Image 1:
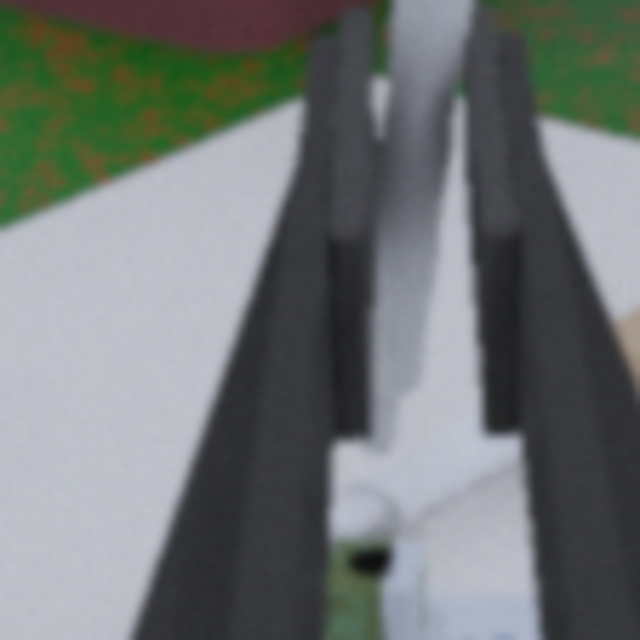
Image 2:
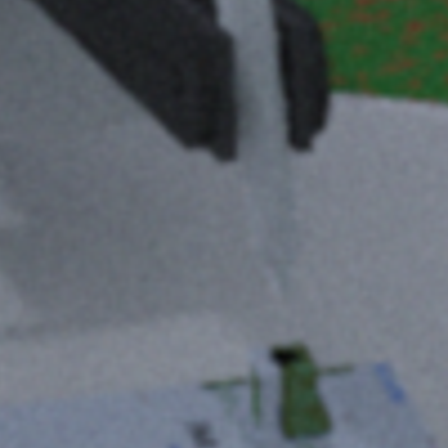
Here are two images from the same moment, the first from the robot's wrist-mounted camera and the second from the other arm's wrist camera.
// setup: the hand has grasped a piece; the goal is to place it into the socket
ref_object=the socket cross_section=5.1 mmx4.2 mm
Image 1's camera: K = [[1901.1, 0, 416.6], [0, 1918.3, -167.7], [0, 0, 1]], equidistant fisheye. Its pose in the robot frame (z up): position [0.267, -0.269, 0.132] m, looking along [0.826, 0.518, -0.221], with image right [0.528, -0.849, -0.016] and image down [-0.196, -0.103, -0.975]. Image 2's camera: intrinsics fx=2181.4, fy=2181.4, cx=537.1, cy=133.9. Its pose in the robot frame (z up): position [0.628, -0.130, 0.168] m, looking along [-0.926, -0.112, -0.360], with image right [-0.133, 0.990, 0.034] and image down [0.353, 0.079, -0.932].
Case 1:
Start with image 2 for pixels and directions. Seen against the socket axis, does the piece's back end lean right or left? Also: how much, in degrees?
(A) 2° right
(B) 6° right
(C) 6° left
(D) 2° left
C

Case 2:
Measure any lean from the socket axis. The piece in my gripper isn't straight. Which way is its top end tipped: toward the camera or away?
Toward the camera.

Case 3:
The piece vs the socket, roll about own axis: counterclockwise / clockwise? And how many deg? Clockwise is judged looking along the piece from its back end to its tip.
Unclear from this view: somewhere between 27° clockwise and 14° counterclockwise. A closer look or another angle would help.

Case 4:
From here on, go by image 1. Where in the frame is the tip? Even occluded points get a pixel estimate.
(378, 446)

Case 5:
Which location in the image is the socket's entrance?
(375, 562)

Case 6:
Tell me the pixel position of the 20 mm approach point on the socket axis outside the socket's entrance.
(369, 359)

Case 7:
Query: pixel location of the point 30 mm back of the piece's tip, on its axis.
(420, 110)

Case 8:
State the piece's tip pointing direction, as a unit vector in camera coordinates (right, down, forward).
[-0.12, 0.98, 0.17]

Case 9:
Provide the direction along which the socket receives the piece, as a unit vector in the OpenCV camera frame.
[0.02, 0.98, 0.22]

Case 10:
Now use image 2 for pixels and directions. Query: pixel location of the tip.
(283, 292)

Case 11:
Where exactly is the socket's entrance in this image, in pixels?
(282, 357)

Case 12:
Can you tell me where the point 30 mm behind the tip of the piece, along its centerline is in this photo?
(254, 79)

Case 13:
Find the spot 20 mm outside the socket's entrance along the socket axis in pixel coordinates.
(281, 215)

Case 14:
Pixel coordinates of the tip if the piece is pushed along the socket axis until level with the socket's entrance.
(284, 365)

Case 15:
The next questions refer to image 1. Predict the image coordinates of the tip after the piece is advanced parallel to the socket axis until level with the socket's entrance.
(381, 547)

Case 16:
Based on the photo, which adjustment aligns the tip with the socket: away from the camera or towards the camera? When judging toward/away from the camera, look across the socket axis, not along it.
towards
